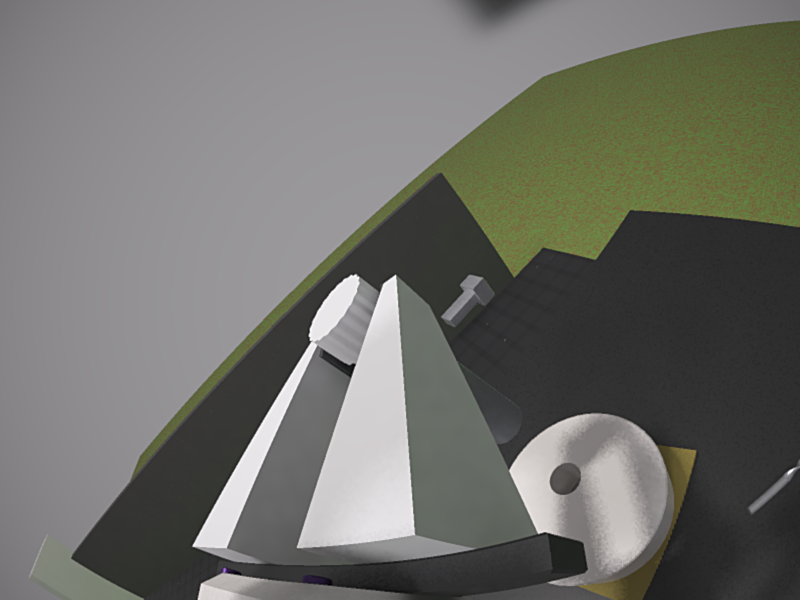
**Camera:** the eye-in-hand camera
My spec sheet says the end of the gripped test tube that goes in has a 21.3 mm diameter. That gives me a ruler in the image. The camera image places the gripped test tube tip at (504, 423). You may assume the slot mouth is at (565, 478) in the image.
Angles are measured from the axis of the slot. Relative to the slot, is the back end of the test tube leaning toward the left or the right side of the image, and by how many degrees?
Toward the left side, 3.7 degrees
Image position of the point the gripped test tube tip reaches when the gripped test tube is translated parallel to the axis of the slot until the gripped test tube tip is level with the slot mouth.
(563, 468)
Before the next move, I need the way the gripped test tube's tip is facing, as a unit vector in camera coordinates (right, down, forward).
[0.71, 0.56, 0.42]
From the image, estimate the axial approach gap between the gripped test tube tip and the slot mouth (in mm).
81.8 mm
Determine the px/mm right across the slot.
1.5
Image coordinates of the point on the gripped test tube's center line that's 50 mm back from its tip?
(436, 378)
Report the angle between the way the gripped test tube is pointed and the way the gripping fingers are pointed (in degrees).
90.2 degrees
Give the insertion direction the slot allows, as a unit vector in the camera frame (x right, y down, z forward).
[0.67, 0.60, 0.45]
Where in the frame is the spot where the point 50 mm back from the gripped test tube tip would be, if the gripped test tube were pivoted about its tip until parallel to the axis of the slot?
(442, 375)
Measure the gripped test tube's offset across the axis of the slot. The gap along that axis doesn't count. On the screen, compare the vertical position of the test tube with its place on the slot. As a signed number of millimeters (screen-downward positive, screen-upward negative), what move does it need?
+7.4 mm
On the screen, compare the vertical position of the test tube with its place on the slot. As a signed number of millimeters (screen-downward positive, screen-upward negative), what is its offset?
-7.4 mm
